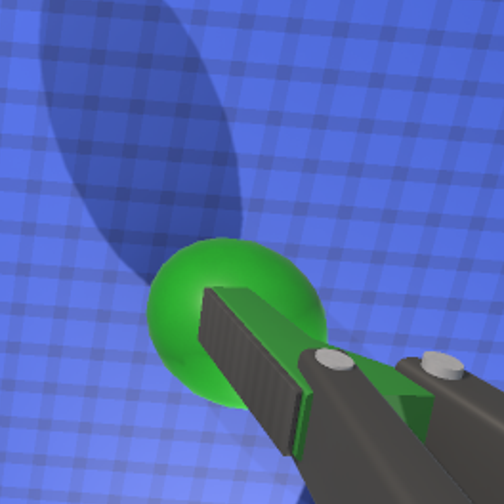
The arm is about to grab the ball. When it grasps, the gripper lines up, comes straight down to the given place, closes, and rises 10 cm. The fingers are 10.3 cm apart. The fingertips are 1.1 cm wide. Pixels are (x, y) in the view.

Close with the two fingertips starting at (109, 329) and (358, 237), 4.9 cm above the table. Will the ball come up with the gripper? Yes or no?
No
